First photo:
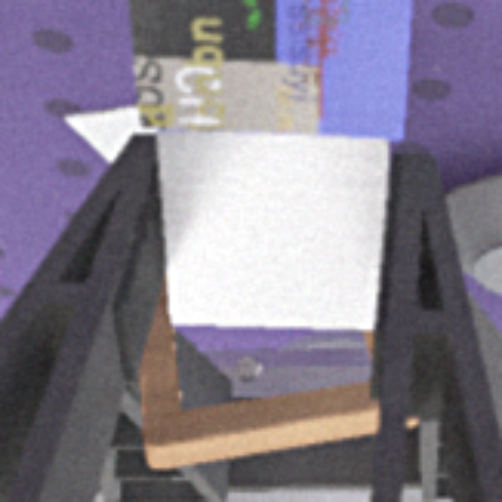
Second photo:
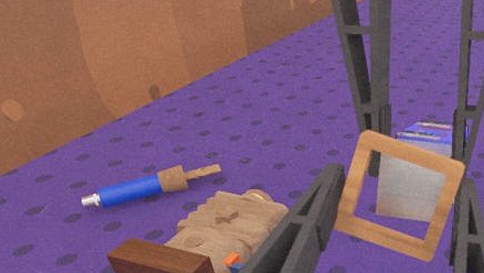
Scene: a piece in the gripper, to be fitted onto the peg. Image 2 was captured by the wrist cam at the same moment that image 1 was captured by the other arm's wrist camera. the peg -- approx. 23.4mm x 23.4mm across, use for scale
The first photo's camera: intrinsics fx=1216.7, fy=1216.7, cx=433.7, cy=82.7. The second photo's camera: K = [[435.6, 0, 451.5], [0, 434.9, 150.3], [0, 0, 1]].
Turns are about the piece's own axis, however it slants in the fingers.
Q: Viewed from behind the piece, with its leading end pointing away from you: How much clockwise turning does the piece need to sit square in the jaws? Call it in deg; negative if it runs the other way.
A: -13
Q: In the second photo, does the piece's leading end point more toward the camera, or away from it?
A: away
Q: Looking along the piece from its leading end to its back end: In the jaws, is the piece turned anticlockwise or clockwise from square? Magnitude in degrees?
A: 13° anticlockwise
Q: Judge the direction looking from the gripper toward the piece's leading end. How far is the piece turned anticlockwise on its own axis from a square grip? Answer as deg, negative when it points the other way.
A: -13
